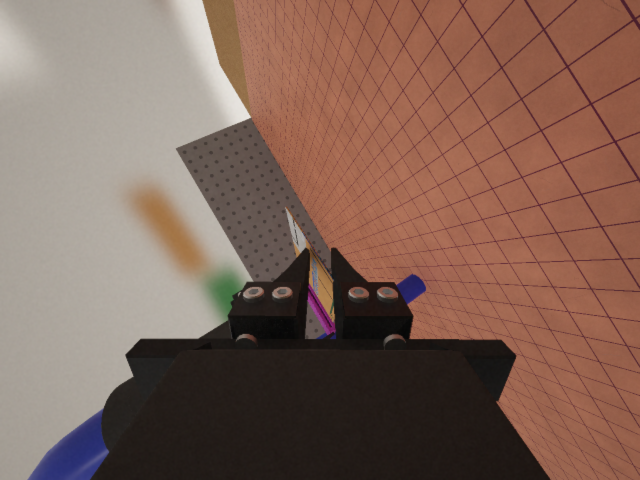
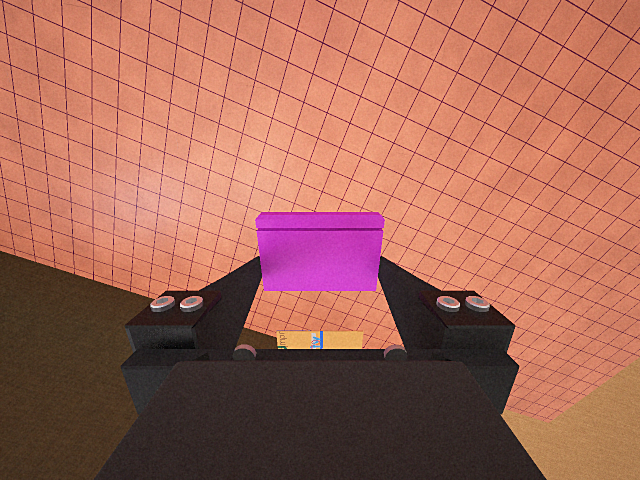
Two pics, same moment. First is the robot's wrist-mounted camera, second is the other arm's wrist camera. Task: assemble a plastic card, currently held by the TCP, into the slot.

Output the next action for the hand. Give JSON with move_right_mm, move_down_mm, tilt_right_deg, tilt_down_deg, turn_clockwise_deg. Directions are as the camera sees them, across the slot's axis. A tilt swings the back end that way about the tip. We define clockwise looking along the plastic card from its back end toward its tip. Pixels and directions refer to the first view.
{"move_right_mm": 0.0, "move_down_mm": -0.1, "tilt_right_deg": 0, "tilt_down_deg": 0, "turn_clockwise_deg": 0}
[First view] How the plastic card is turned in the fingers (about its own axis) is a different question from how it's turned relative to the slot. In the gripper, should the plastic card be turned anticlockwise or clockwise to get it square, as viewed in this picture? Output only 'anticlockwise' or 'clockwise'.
clockwise
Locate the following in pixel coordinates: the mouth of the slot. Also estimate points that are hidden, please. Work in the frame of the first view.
(315, 300)
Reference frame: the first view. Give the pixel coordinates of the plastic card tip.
(315, 291)
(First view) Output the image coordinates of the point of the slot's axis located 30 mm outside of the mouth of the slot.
(315, 292)
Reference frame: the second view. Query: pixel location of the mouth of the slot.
(319, 287)
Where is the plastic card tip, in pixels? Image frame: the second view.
(319, 330)
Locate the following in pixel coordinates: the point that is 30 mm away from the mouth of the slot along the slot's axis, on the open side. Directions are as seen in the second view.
(319, 327)
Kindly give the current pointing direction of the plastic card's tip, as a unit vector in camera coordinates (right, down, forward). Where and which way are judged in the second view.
[0.01, -0.91, -0.42]
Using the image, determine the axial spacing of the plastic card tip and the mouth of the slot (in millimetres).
32.9
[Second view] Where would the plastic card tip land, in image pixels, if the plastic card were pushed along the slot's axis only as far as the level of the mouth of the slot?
(319, 287)
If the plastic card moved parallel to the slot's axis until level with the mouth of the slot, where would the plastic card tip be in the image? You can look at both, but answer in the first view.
(315, 300)
